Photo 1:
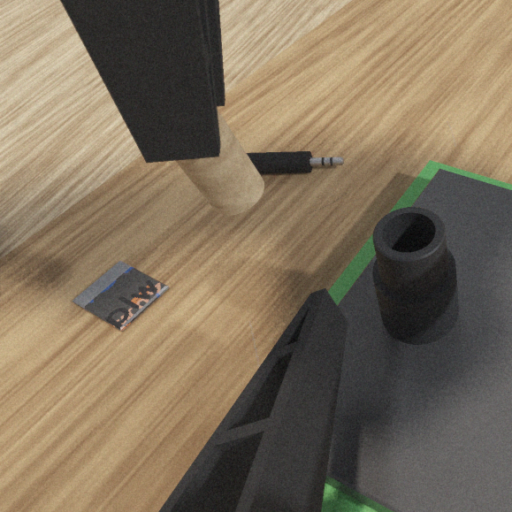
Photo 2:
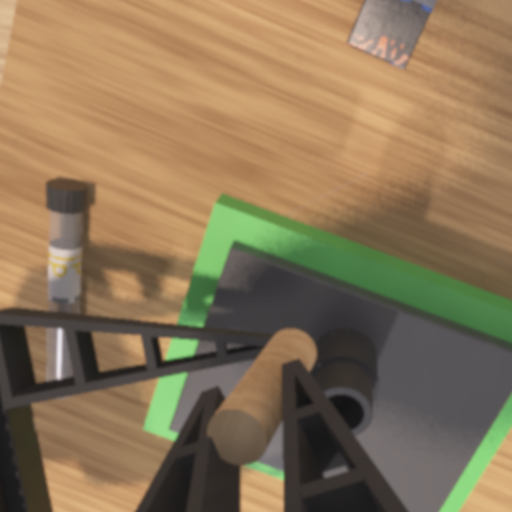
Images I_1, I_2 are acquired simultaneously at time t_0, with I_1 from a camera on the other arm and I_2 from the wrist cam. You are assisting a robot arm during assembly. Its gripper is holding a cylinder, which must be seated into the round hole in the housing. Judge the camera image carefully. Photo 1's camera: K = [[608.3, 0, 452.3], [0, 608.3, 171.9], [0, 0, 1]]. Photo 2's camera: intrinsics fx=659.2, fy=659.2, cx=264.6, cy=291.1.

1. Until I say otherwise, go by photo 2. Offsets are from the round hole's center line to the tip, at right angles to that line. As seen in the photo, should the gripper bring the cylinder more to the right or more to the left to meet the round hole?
It should bring it more to the right.
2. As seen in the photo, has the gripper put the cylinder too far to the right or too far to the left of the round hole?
It has put it too far to the left.
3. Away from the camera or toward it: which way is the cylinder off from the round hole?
toward
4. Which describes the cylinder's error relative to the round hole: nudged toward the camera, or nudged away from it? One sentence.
It's nudged toward the camera.
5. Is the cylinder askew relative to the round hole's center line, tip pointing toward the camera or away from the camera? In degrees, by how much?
Away, 4.9°
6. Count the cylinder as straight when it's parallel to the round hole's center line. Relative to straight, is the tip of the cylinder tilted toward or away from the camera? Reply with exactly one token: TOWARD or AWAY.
AWAY
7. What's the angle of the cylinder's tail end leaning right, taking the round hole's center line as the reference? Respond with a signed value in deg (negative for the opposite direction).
-9.4
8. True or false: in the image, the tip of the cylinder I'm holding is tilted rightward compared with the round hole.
True
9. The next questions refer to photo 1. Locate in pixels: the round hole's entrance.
(408, 231)
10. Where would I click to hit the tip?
(237, 192)
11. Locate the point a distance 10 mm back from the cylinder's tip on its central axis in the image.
(216, 163)
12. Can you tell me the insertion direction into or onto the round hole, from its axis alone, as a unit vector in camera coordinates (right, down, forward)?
[0.05, 0.74, 0.67]
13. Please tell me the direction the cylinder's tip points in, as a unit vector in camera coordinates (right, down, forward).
[0.16, 0.62, 0.76]
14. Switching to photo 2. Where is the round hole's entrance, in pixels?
(341, 413)
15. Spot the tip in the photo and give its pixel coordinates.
(292, 351)
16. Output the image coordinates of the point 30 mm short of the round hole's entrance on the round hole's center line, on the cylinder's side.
(338, 479)
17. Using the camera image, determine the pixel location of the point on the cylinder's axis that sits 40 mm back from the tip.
(240, 431)
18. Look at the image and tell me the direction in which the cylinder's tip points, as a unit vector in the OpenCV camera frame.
[0.29, -0.30, 0.91]
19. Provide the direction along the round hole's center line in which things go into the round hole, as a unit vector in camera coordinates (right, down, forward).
[0.13, -0.40, 0.91]
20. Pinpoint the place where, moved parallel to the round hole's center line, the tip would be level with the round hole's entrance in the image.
(300, 310)
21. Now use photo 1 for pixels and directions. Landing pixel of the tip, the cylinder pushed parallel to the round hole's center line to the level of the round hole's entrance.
(265, 262)
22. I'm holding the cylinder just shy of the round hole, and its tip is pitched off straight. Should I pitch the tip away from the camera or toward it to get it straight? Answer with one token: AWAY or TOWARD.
TOWARD
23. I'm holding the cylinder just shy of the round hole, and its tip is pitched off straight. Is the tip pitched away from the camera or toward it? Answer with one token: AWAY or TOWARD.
AWAY
